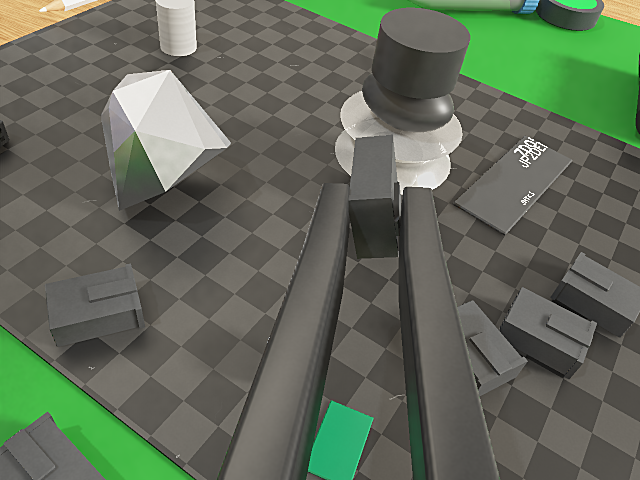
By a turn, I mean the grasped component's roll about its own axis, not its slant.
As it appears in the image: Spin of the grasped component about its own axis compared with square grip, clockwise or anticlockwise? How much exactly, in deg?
8.2° anticlockwise

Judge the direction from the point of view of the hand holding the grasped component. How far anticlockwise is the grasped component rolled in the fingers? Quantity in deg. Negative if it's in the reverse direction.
+8.2
